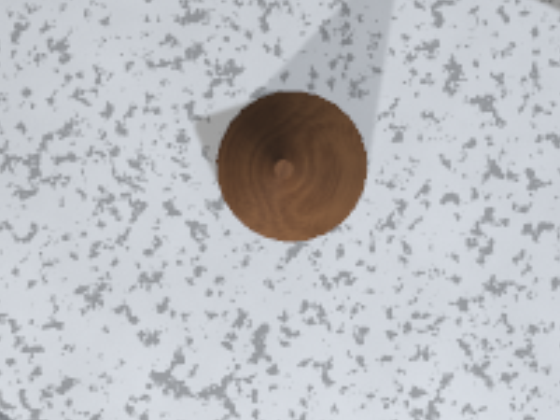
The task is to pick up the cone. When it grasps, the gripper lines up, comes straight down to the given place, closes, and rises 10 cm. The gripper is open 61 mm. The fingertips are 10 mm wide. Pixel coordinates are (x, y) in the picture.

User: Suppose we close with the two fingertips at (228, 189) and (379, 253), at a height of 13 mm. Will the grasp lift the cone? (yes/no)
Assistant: no
